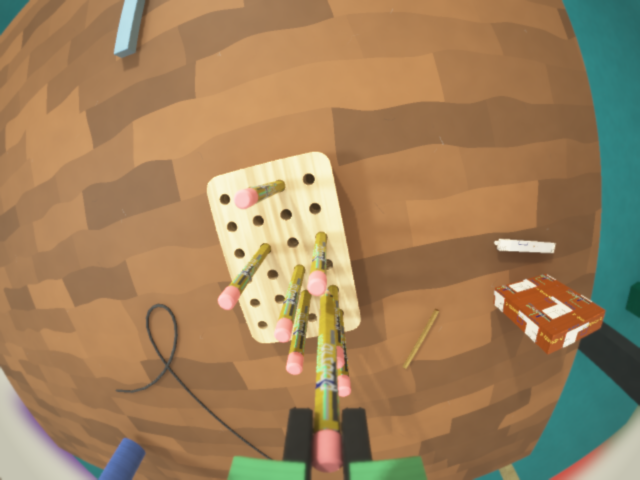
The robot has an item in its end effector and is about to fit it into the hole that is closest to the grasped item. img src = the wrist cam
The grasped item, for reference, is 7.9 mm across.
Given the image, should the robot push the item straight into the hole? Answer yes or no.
Yes. It's lined up and straight, so push it straight in.
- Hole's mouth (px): [327, 264]
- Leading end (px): [327, 289]
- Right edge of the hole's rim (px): [333, 264]
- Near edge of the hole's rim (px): [327, 259]
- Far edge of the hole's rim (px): [327, 270]
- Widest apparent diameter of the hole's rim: 12 px
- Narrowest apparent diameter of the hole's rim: 11 px
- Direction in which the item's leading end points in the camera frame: [0.00, -0.25, 0.97]
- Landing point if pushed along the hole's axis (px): [327, 264]
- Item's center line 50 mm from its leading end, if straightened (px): [327, 339]
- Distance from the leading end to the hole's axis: 0 mm
